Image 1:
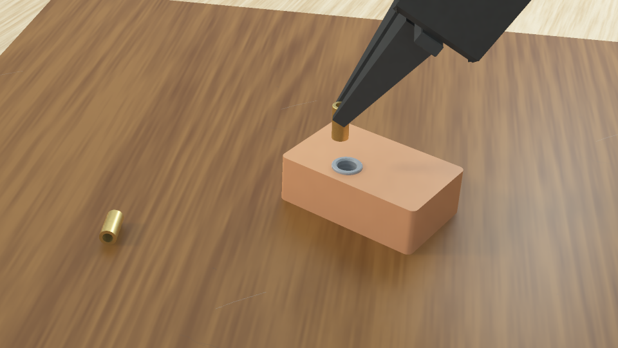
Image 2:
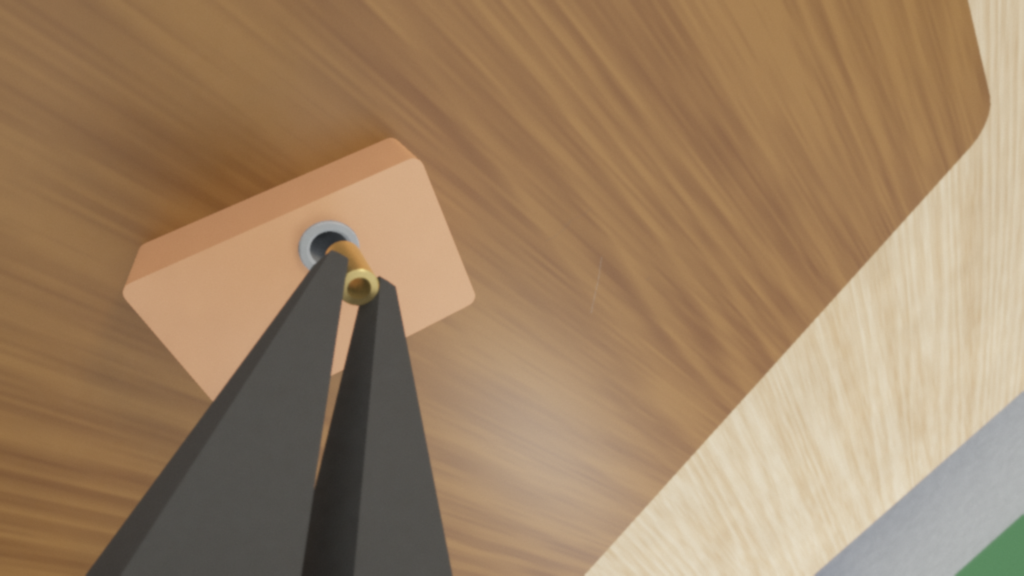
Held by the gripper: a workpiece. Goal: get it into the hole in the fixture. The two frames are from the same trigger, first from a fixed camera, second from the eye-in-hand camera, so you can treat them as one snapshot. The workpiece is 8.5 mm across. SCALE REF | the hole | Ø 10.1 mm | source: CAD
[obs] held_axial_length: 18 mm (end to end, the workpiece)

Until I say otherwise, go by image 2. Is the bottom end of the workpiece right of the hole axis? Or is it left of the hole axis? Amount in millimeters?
right, 2.4 mm
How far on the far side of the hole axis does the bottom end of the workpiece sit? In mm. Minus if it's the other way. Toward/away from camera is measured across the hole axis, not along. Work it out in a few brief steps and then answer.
Image 2: tip at [343, 257], hole at [330, 250]
Image 1: tip at [340, 137], hole at [347, 164]
Let g be the gap along the axis, d the offset away from image 2's camera, and s the offset to the right in image 2
s ≈ 2.4 mm
In image 2 it looks 2.7 mm out along the axis: 0.4 g + 0.92 d - 0.02 s = 2.7
In image 1 it looks 13.0 mm out along the axis: 0.85 g + 0.41 d + 0.33 s = 13.0
Solving: g = 16.4 mm, d = -4.1 mm
=> -4.1
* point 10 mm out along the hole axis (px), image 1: [348, 147]
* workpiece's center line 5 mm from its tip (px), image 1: [340, 128]
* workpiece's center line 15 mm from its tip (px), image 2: [356, 282]
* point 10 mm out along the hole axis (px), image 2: [335, 265]
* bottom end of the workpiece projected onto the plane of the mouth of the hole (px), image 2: [333, 233]
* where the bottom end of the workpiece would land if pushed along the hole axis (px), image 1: [338, 165]
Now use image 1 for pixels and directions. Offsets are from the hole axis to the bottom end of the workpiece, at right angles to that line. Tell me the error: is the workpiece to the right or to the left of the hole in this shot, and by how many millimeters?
To the left, 4.5 millimeters
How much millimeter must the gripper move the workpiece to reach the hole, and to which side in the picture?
4.5 mm to the right
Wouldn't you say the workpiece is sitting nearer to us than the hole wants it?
Yes
